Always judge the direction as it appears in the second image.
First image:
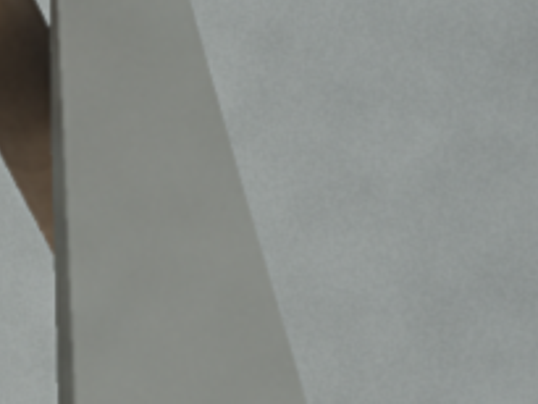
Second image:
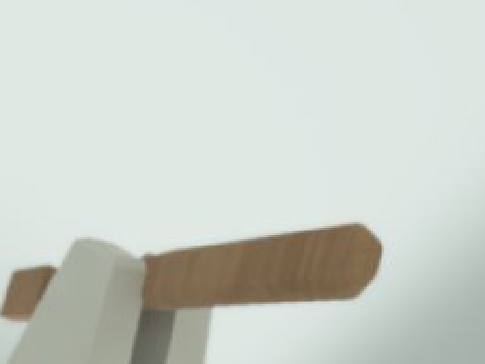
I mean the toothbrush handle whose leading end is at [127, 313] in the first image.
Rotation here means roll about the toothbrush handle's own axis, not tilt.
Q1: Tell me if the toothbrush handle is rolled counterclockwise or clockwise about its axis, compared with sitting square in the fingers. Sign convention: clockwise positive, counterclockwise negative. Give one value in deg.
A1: +8
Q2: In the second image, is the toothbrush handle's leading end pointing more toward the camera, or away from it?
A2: Toward
